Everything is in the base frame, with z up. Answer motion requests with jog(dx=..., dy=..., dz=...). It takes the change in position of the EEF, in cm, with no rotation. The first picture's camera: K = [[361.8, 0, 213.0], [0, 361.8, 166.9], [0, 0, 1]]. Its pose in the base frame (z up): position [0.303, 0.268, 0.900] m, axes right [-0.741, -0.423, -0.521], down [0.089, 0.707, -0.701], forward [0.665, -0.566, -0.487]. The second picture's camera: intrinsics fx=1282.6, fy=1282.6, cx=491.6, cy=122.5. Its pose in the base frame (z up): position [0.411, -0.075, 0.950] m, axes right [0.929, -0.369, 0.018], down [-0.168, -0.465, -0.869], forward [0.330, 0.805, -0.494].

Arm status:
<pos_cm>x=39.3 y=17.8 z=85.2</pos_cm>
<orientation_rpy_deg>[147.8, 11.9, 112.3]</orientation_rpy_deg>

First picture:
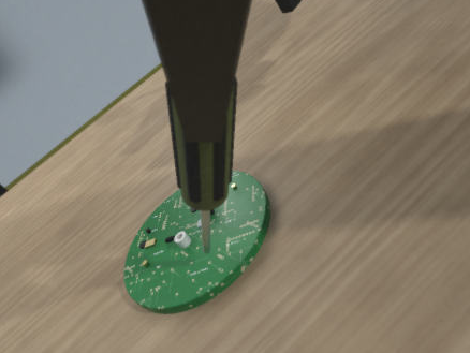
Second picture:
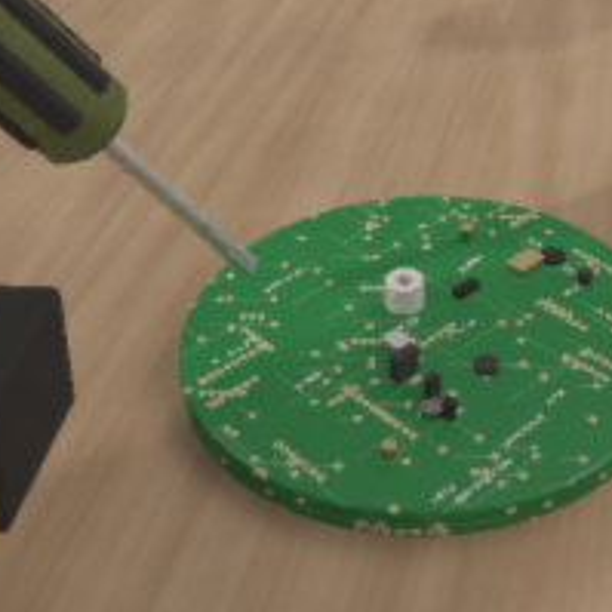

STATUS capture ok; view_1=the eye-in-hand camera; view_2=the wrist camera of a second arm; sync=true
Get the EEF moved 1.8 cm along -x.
jog(dx=-1.8, dy=0.0, dz=0.0)
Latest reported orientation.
[147.8, 11.9, 112.3]
